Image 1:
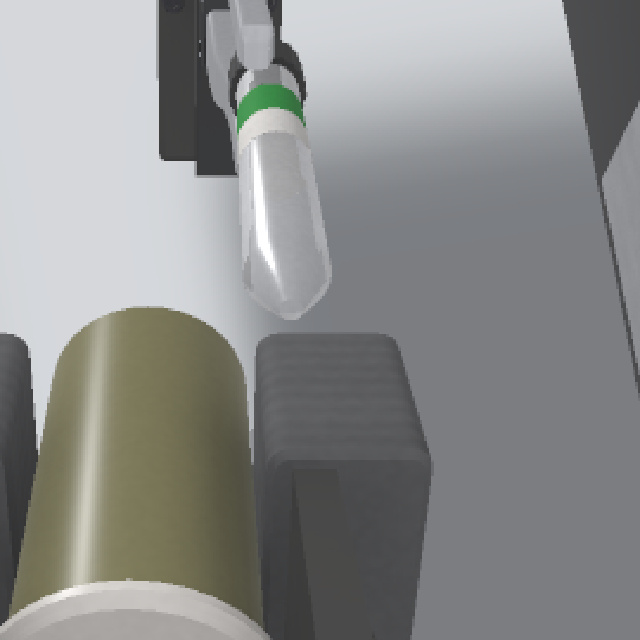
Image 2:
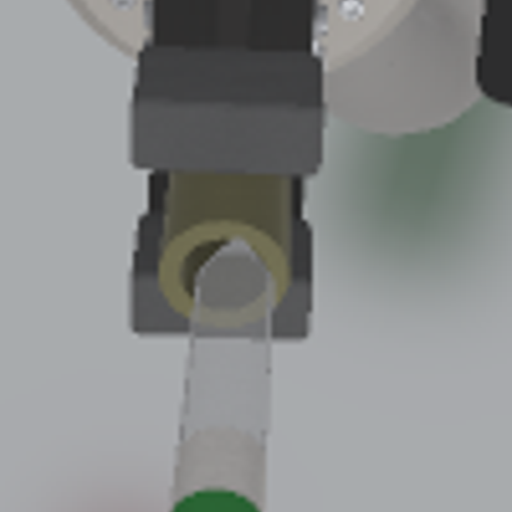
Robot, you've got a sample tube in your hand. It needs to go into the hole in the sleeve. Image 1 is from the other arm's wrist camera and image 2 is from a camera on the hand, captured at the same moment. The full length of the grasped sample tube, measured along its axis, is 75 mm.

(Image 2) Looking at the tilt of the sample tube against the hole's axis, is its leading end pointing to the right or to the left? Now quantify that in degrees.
Right, 1.1°
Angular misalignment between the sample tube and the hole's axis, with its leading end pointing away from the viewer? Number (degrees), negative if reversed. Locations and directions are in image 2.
+1.2
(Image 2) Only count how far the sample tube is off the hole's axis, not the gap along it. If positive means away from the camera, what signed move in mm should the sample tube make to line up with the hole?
+12.7 mm
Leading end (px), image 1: (291, 310)
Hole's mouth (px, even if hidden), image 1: (149, 392)
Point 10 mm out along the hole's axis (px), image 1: (152, 334)
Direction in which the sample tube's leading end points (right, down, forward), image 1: [-0.02, 0.50, -0.86]
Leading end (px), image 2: (237, 246)
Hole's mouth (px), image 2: (224, 275)
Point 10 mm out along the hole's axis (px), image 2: (221, 324)
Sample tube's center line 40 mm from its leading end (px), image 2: (219, 483)
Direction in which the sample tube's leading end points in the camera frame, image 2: [0.03, -0.48, 0.88]
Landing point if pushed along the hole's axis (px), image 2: (240, 190)
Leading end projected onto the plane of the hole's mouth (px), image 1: (301, 376)
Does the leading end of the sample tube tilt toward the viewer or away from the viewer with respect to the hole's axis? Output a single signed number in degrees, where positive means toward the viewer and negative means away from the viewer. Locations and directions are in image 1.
+1.2
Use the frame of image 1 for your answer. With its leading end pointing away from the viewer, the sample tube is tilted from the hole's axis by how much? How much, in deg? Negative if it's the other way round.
-1.2
